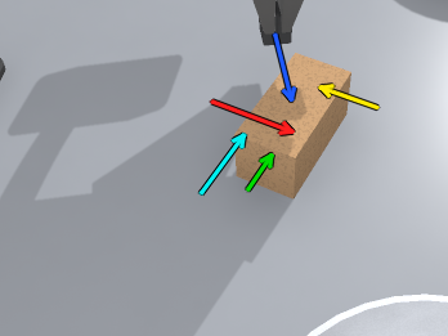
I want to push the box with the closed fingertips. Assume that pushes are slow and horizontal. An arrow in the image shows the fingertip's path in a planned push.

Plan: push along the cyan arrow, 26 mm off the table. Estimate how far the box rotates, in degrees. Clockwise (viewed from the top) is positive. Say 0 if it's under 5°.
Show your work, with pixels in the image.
The push goes from [201, 193] to [243, 135].
In the image, it goes mostly up.
The center of mass is at [294, 123]. Projected to the push's height, it's at [294, 113].
The push's line passes left of the center of mass.
Pushing up, left of the center of mass, turns it clockwise.
Answer: 13
